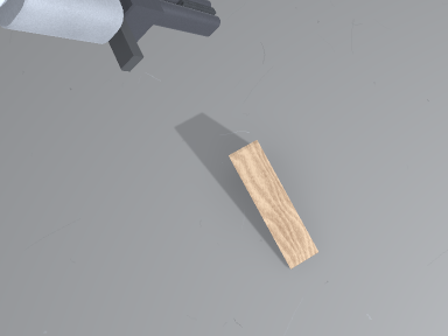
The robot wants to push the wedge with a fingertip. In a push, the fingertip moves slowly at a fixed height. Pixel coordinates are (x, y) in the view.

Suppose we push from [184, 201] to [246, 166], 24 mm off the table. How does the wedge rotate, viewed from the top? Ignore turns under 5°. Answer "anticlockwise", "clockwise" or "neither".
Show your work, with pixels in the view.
In the view, it goes mostly right.
The center of mass is at [266, 191]. Projected to the push's height, it's at [264, 187].
The push's line passes above the center of mass.
Pushing right, above the center of mass, turns it clockwise.
Answer: clockwise
